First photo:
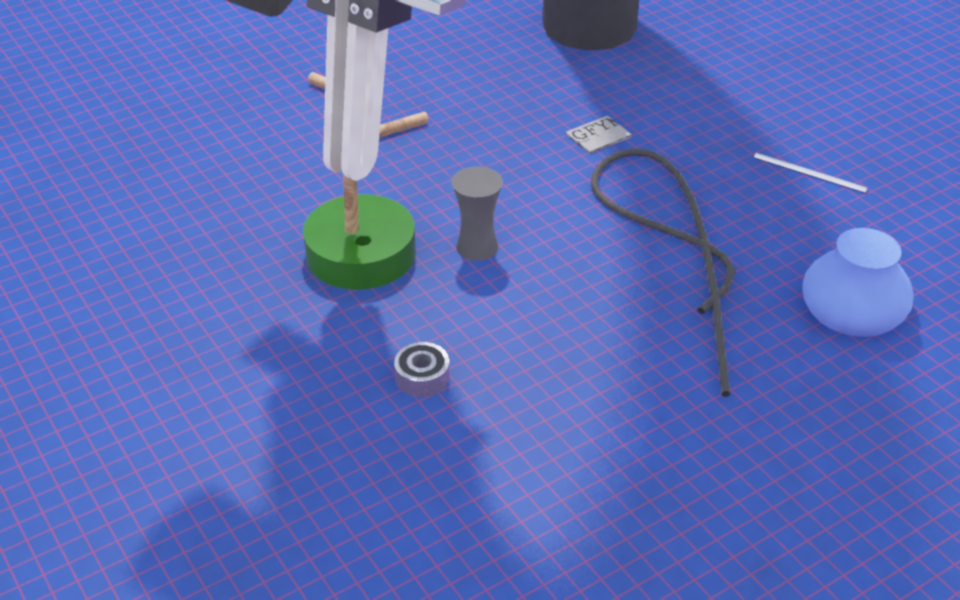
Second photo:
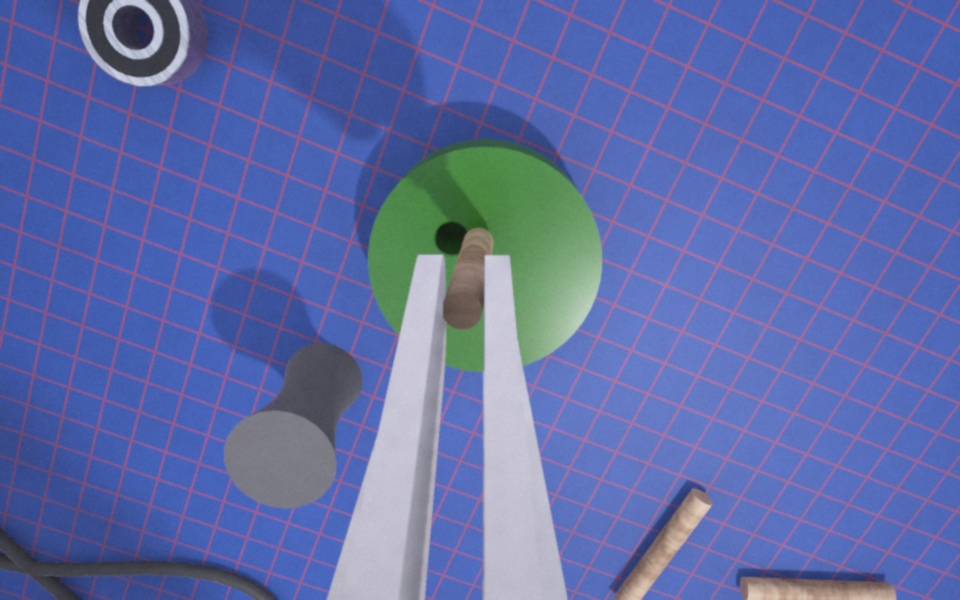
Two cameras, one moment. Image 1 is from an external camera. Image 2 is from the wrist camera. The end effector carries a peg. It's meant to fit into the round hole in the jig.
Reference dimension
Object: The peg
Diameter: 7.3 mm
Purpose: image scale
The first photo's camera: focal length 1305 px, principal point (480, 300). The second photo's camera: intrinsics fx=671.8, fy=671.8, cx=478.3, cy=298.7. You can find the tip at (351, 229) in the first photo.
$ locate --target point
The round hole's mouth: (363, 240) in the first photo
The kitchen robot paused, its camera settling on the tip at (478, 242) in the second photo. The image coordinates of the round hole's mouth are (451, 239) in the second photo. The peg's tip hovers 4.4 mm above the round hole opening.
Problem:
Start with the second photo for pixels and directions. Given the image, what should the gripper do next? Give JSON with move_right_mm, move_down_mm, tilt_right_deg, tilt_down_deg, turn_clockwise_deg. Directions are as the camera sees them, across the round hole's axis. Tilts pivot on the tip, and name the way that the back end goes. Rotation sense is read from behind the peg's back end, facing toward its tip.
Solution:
{"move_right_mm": -6.9, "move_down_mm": 0.3, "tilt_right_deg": 3, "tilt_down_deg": 0, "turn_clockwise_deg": 0}
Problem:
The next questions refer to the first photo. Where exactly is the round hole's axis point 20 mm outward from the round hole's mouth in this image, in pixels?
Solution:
(360, 210)
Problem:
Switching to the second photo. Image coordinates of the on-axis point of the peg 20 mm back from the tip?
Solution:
(472, 266)
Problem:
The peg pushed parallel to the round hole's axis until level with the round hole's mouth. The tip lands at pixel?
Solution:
(478, 238)
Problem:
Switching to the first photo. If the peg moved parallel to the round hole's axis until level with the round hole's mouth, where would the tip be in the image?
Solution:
(352, 235)
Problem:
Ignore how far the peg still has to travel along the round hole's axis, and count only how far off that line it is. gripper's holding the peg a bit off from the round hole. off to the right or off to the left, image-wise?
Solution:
to the left
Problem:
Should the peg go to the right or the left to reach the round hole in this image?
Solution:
The right
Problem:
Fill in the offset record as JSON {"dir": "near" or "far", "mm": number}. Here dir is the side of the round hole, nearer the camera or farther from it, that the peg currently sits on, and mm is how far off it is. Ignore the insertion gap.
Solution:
{"dir": "far", "mm": 4.3}
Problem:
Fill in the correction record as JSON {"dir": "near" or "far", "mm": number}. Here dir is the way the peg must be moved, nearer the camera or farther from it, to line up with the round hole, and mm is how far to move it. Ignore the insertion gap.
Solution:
{"dir": "near", "mm": 4.3}
